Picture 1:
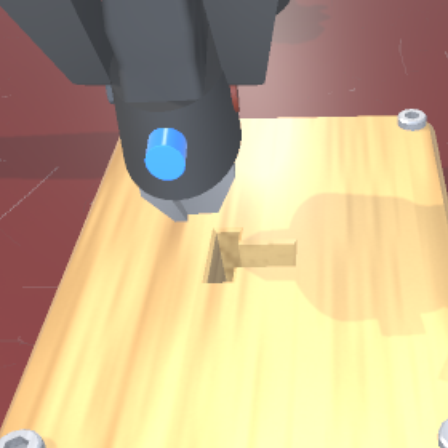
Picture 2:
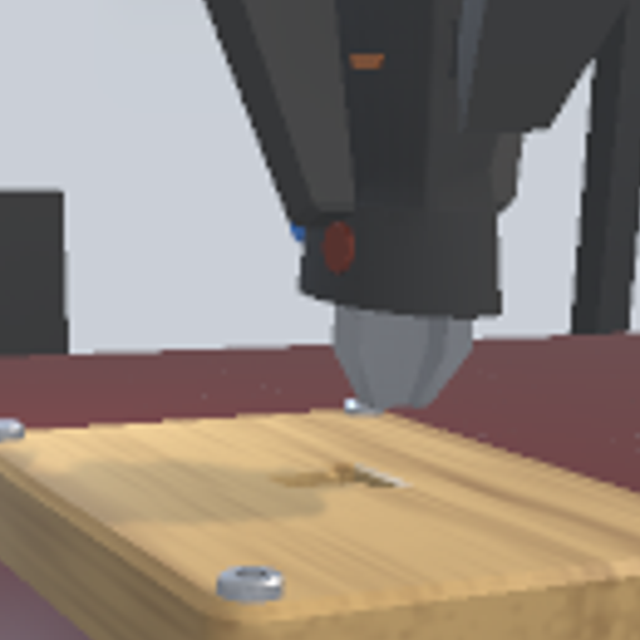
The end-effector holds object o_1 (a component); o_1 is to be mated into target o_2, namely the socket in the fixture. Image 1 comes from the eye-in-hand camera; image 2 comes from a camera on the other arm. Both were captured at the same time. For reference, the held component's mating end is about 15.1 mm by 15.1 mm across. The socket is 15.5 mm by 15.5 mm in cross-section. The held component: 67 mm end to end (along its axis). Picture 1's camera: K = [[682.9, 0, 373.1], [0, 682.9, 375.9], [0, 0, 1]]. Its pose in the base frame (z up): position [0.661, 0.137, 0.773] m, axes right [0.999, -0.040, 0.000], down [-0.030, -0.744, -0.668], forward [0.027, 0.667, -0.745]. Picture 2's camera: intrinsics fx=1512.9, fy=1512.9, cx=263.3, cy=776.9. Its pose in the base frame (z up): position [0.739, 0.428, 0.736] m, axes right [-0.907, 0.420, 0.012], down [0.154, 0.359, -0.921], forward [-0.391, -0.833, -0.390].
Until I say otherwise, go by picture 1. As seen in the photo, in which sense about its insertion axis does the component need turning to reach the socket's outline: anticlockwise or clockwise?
clockwise
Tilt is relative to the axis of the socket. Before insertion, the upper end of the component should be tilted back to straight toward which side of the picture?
Left
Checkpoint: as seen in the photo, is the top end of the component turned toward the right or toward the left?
right
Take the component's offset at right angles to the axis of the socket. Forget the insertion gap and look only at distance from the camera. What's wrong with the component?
Too far from the camera.
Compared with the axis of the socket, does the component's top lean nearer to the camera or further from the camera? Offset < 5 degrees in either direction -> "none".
none
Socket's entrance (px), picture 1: (252, 253)
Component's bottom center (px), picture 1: (197, 209)
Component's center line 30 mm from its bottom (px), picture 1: (164, 33)
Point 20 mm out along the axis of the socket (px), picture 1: (236, 157)
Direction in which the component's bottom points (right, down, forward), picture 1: [-0.02, 0.69, 0.73]
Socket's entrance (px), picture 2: (331, 477)
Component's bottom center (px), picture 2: (390, 404)
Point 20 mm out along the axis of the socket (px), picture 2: (335, 328)
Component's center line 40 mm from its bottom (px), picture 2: (402, 86)
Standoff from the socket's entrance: 10 mm
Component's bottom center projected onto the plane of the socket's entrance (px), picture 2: (387, 474)
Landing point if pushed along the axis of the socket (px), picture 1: (207, 252)
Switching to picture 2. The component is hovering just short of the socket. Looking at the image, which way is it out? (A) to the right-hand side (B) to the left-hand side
A
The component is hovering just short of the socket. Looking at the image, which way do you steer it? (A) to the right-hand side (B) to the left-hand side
B
